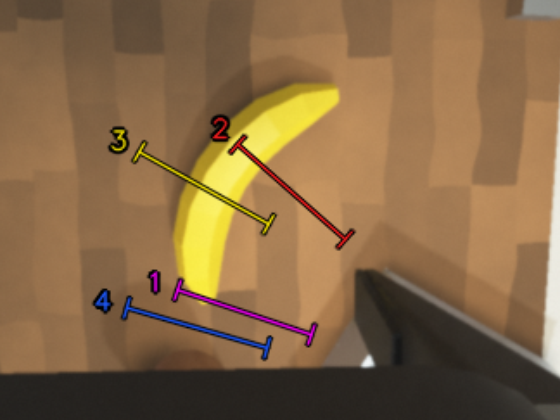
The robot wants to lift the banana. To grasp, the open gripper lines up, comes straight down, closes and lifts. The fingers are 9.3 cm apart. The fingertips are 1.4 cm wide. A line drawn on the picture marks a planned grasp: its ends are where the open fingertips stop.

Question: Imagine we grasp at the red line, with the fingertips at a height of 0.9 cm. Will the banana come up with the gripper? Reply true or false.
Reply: false
